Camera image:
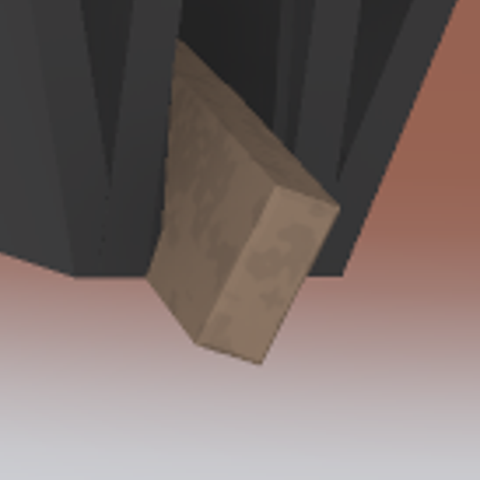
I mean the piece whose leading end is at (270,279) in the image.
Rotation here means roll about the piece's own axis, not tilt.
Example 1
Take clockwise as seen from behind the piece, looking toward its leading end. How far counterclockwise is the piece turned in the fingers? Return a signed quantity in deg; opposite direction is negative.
16.0
